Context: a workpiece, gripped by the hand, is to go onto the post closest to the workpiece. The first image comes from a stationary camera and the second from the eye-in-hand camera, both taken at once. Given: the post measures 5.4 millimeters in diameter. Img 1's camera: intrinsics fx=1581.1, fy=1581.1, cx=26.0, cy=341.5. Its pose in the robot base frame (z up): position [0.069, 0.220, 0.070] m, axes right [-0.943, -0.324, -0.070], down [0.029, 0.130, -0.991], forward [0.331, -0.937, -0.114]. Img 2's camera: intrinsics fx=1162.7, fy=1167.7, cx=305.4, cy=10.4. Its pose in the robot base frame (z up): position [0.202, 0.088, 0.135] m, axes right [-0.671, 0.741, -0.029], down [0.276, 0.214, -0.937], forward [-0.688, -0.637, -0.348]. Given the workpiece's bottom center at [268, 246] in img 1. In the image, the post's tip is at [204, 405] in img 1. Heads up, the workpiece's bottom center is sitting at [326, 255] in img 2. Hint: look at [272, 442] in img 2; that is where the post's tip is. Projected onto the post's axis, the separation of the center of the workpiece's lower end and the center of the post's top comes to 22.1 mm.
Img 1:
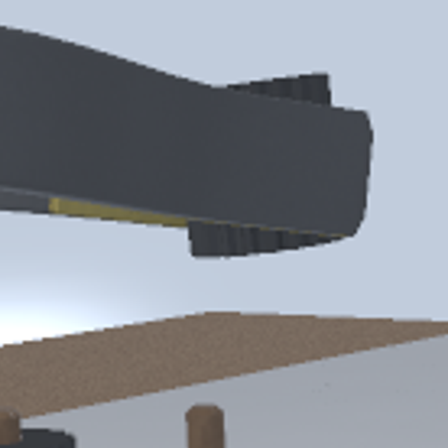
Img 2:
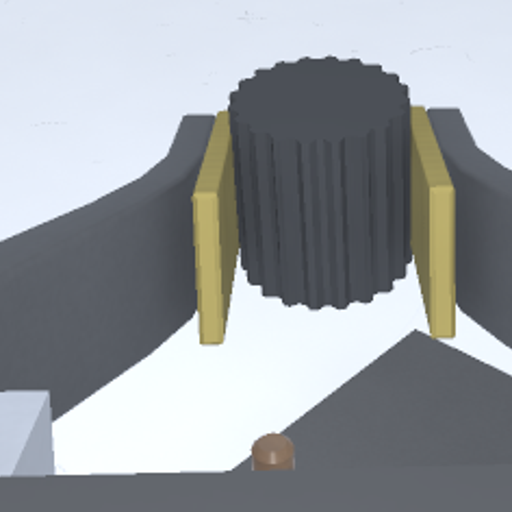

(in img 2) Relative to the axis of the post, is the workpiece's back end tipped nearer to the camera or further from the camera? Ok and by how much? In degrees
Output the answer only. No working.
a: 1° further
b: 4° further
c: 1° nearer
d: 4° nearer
d
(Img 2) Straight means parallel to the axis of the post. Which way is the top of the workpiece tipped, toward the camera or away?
toward
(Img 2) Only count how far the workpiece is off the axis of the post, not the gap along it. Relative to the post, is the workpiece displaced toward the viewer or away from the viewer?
Away from the viewer
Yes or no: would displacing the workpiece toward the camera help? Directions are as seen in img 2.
Yes
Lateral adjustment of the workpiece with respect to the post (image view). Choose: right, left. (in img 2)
Left
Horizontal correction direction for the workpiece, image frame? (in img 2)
left
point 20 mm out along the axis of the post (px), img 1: [195, 264]
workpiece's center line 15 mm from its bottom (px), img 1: [255, 137]
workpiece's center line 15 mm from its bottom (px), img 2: [321, 151]
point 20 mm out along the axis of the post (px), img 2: [265, 306]
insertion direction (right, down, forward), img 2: [0.03, 0.94, 0.35]
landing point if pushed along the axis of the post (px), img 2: [330, 401]
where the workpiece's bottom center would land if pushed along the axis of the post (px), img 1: [276, 405]
